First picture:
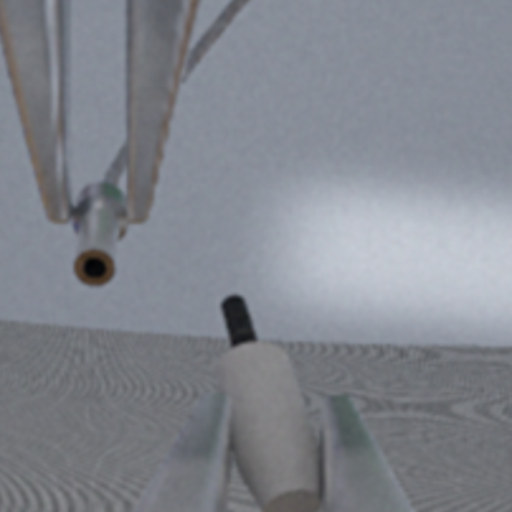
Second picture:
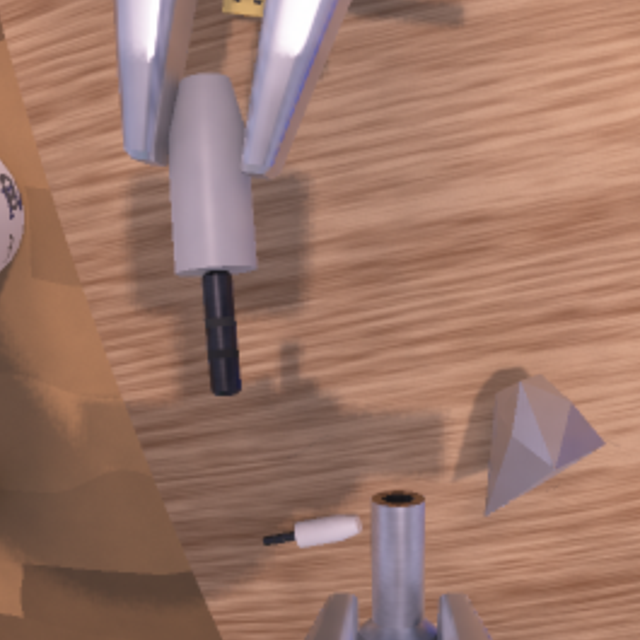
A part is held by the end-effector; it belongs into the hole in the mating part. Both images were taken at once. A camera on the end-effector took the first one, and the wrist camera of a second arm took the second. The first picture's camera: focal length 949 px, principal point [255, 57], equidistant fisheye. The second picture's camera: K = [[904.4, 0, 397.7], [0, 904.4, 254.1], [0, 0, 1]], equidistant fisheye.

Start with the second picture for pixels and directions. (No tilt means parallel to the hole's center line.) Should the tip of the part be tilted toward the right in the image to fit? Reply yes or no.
no
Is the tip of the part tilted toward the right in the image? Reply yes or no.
yes
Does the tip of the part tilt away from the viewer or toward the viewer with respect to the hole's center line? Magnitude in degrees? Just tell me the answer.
9 degrees toward
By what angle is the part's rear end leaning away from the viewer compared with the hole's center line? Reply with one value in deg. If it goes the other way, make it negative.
9
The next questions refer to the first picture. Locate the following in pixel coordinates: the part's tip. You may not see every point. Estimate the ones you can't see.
[232, 302]
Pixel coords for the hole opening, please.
[94, 268]
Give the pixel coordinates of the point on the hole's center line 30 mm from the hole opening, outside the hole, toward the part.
[81, 383]
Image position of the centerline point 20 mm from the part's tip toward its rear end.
[262, 404]
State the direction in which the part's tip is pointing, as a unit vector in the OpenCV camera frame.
[-0.19, -0.39, 0.90]
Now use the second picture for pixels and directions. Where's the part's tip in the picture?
[226, 395]
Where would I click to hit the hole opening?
[398, 498]
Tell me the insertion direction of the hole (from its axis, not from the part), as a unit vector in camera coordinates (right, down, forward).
[0.00, 1.00, 0.04]
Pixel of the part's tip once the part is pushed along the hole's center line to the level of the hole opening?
[230, 497]
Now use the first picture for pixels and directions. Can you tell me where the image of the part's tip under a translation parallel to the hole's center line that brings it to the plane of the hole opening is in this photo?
[226, 262]
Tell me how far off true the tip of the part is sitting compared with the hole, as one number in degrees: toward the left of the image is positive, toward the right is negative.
5°
